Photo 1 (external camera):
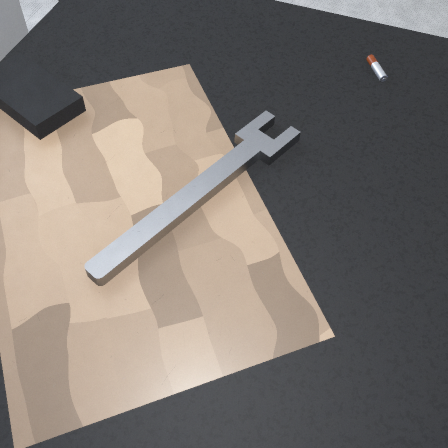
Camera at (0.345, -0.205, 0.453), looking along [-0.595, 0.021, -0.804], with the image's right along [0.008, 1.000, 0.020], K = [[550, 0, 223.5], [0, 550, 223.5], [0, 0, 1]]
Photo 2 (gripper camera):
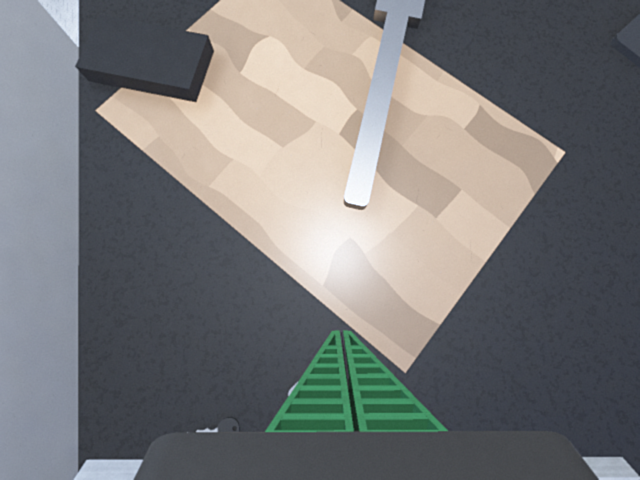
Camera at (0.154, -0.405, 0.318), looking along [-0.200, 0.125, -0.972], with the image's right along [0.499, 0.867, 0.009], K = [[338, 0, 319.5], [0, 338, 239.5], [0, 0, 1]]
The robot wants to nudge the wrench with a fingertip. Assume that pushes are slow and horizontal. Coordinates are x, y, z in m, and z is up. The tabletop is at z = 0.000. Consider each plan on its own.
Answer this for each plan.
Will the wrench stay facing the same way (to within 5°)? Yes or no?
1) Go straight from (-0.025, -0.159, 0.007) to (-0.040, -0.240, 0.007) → Yes
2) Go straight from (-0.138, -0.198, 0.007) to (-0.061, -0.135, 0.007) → No
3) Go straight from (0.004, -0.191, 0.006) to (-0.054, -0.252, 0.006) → No
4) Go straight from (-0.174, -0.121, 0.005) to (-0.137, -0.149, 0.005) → Yes
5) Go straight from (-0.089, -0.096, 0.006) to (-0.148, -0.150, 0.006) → No
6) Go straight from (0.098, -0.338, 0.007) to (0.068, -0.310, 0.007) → Yes
